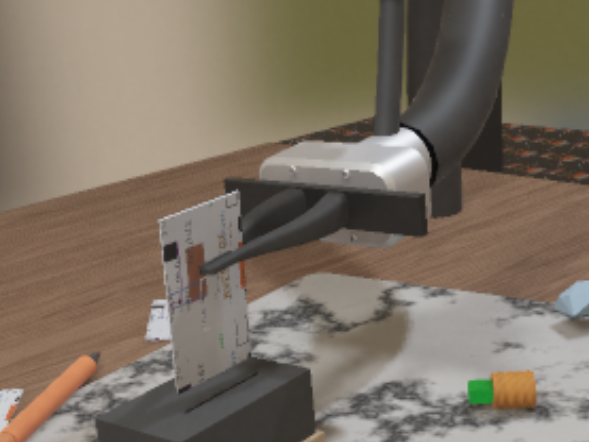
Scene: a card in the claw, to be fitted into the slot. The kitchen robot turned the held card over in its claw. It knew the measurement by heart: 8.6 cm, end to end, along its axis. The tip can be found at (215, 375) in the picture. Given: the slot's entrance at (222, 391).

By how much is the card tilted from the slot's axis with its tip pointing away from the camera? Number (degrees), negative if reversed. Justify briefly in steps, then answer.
If it were straight, the card would be seen about 68° from end-on
It's seen about 66° from end-on
Its upper end leans 68 - 66 = 2° closer to the camera, so its tip points farther from the camera
Answer: +2
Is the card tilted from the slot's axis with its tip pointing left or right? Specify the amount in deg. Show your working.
Tip at (215, 375)
50 mm back along its center line: (206, 279)
If it were straight, that would be at (202, 278)
The difference has a component of 3.6 px right
At about 2.11 px/mm, that's 3.6 / 2.11 = 1.7 mm
Its upper end leans asin(1.7 / 50) = 2° that way, so its tip points left
Answer: Left, 2°
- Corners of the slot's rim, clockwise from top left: (182, 411), (256, 371), (260, 372), (186, 412)
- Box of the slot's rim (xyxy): [182, 371, 260, 412]
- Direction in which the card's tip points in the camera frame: [0.07, 0.90, 0.43]
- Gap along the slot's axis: 8.4 mm
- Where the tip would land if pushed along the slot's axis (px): (217, 390)
